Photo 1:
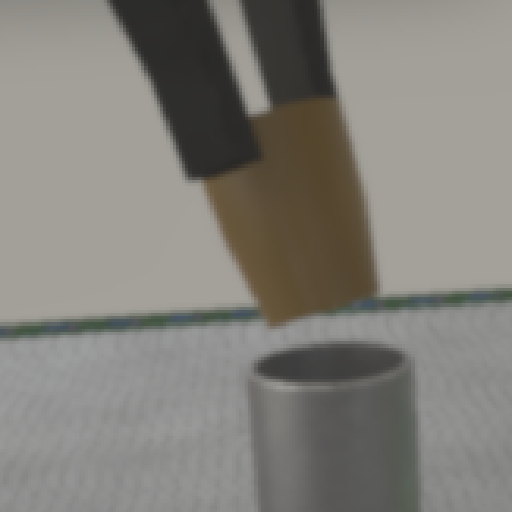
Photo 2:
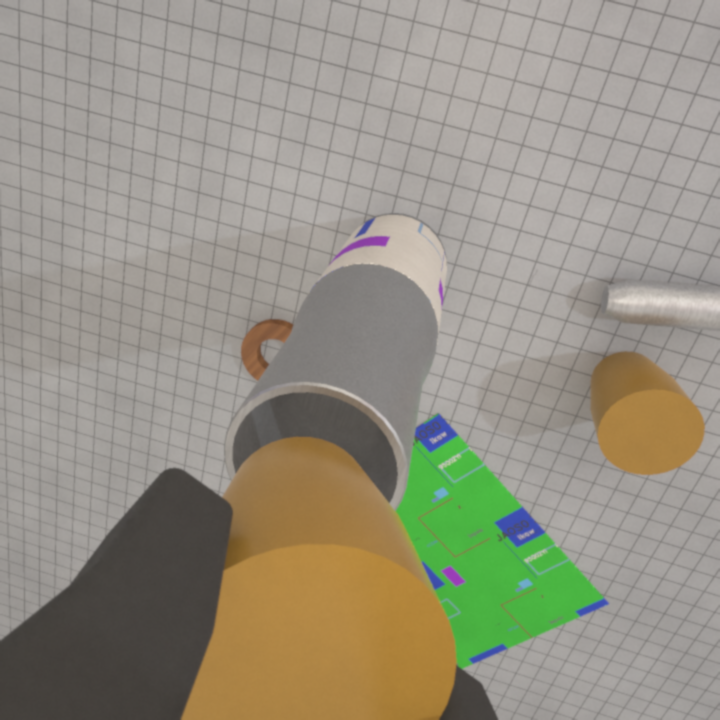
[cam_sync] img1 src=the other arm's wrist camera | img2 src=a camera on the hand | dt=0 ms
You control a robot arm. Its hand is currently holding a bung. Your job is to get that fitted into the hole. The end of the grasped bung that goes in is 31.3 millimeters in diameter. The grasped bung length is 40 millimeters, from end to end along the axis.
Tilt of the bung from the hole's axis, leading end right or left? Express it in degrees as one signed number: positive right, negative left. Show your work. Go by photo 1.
Leading end at (325, 311)
30 mm back along its center line: (280, 173)
If it were straight, that would be at (315, 167)
The difference has a component of 35.5 px left
At about 4.88 px/mm, that's 35.5 / 4.88 = 7.3 mm
Its back end leans asin(7.3 / 30) = 14° that way, so its leading end points right
Answer: +14
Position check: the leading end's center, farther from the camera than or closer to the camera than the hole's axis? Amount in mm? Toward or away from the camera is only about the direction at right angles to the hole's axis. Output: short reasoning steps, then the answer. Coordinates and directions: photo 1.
Photo 1: leading end at (325, 311), hole at (329, 362)
Photo 2: leading end at (299, 502), hole at (313, 467)
Let g be the gap along the axis, d the offset away from photo 1's camera, and s the offset to the right in photo 1
s ≈ -0.2 mm
In photo 1 it looks 10.6 mm out along the axis: 0.97 g + 0.26 d = 10.6
In photo 2 it looks 0.1 mm across the axis (right is positive): 1.0 d + 0.07 s = 0.1
Solving: g = 10.9 mm, d = 0.1 mm
Answer: farther, 0.1 mm
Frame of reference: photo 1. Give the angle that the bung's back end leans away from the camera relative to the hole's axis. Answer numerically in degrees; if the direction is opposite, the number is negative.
+13
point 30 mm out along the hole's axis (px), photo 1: (320, 221)
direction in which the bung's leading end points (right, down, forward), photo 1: [0.30, 0.95, 0.06]
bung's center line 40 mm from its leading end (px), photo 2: (310, 673)
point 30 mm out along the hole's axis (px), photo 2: (266, 584)
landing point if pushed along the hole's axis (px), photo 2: (314, 466)
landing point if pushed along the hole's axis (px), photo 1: (328, 362)
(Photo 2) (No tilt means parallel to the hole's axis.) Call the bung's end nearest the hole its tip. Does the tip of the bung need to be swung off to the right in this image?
Yes.
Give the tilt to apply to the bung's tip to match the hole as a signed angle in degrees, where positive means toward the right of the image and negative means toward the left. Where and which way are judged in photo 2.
+12°
